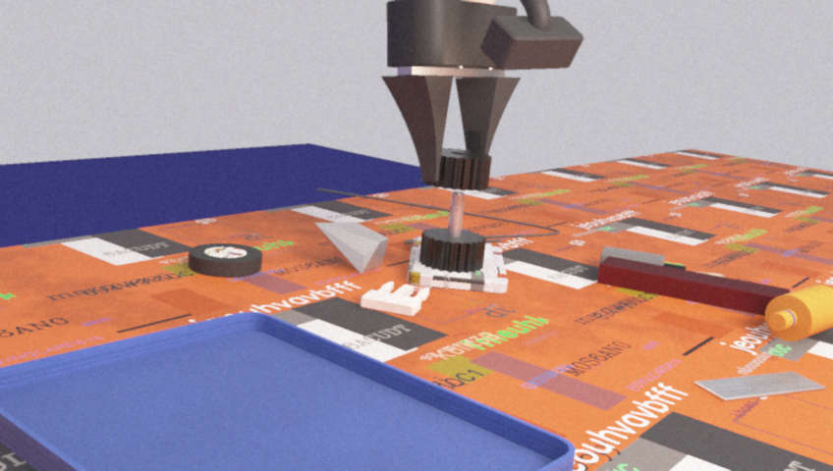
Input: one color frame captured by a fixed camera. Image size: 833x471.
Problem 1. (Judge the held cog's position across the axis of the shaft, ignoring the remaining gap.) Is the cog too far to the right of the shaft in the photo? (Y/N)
N

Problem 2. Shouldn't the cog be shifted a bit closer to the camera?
No

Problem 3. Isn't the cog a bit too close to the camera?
Yes
